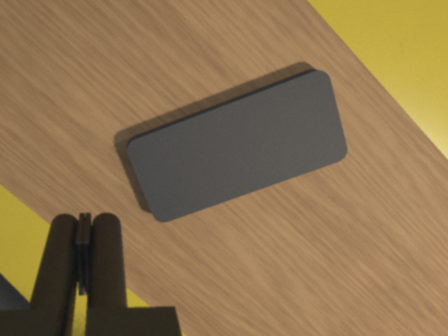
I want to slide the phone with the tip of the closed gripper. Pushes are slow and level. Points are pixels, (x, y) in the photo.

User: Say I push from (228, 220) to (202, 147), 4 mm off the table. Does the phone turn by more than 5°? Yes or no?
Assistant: Yes
